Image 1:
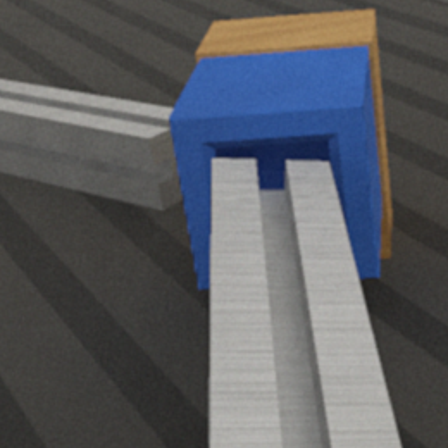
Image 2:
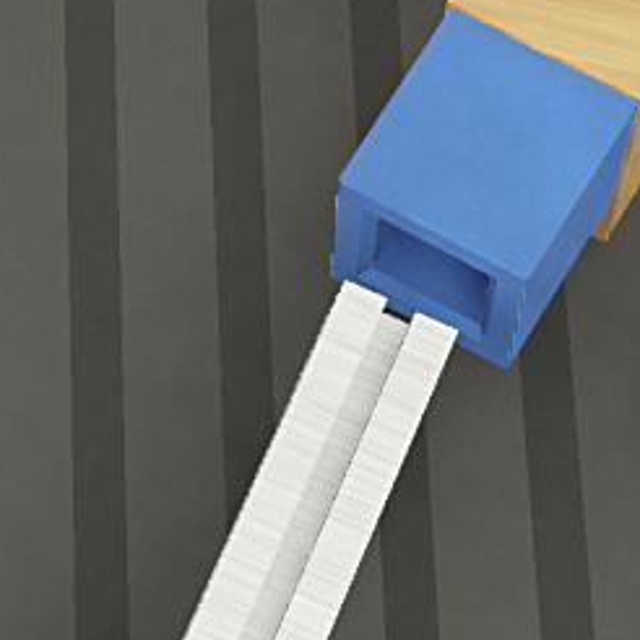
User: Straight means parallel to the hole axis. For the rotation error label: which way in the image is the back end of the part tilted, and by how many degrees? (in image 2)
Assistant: Right, 8°

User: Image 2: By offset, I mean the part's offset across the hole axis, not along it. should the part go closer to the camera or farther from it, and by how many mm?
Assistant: farther from the camera, 3.1 mm

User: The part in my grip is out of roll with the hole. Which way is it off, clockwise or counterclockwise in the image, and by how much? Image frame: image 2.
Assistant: Clockwise, by 9°.

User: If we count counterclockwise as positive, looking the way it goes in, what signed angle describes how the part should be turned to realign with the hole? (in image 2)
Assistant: 9°

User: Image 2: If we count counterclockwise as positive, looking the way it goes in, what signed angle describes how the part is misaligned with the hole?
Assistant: -9°
